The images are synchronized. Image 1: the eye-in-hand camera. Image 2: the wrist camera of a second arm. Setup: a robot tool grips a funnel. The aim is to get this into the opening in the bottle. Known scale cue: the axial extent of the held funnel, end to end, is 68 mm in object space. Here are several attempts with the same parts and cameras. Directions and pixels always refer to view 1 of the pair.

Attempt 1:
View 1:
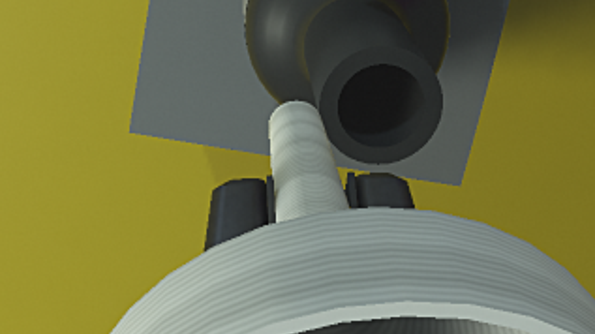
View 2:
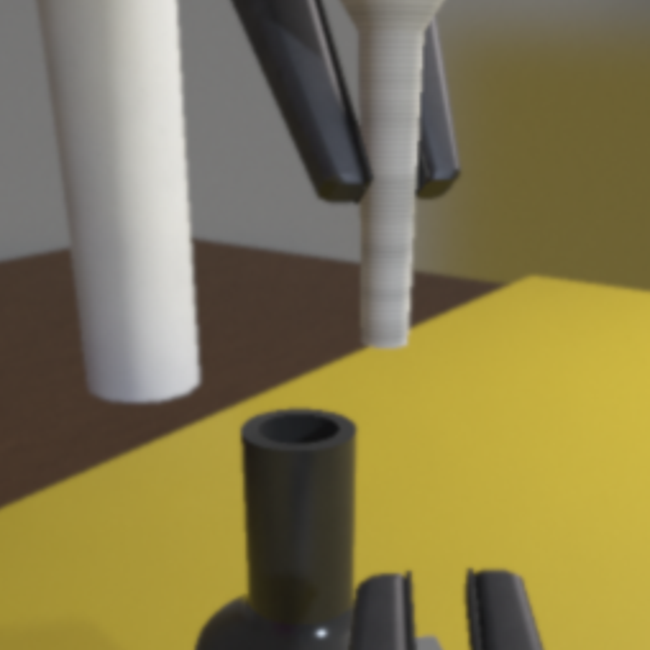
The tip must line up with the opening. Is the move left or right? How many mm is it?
Right, 10.5 mm
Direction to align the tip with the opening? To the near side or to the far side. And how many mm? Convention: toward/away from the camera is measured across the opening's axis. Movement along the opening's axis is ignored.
Far side, 5.3 mm
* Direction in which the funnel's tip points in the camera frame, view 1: [0.00, -0.35, 0.94]

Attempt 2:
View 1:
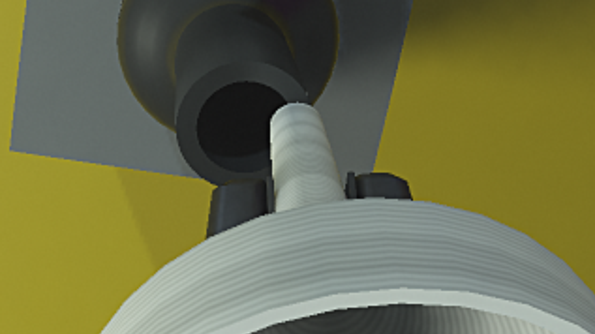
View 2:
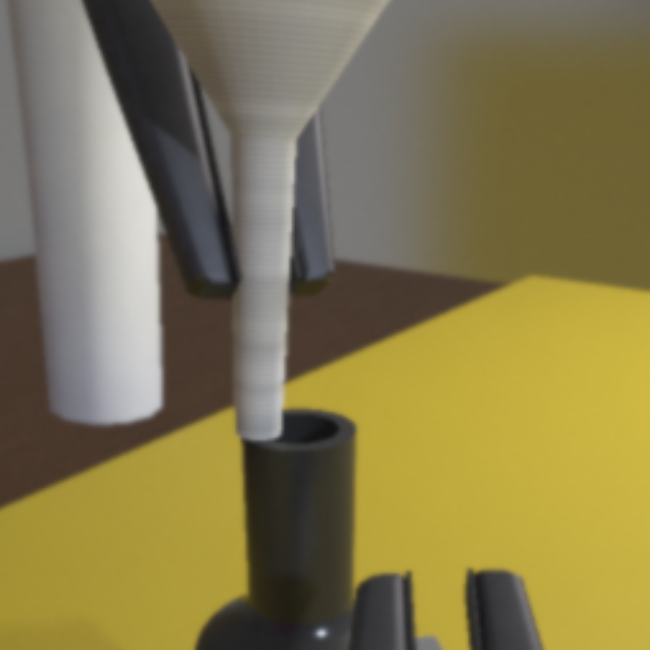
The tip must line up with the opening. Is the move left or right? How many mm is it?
Left, 5.6 mm
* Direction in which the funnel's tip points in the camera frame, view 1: [0.01, -0.34, 0.94]

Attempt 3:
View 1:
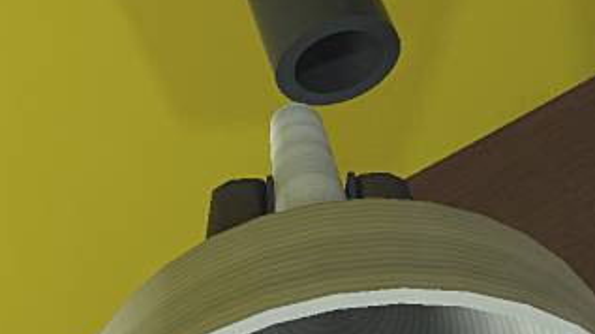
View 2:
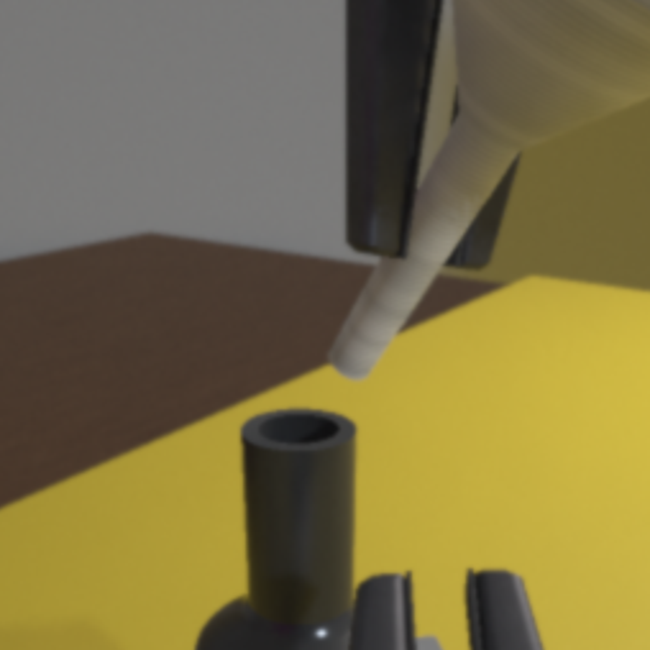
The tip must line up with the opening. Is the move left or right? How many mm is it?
Right, 7.3 mm
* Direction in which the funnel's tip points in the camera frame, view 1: [0.01, -0.34, 0.94]
